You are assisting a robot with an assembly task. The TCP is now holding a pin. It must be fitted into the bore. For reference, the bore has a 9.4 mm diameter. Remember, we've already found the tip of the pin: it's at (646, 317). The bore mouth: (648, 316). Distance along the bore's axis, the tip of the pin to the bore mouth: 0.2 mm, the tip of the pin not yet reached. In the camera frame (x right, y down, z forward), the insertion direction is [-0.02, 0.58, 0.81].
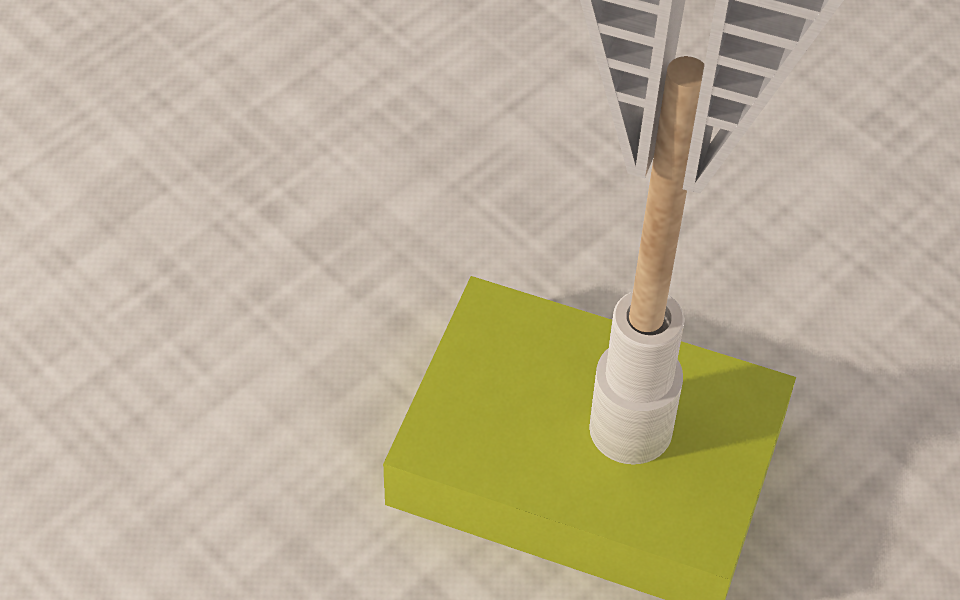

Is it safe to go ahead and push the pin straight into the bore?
Yes. It's lined up and straight, so slide it straight in.

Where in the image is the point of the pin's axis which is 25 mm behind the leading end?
(658, 245)

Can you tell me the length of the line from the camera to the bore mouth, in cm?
38.7 cm

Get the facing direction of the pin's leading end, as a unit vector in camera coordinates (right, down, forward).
[-0.02, 0.57, 0.82]

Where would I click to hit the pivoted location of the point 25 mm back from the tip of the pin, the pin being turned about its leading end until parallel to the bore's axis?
(658, 244)

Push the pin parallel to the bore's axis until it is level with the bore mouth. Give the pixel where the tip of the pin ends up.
(646, 318)
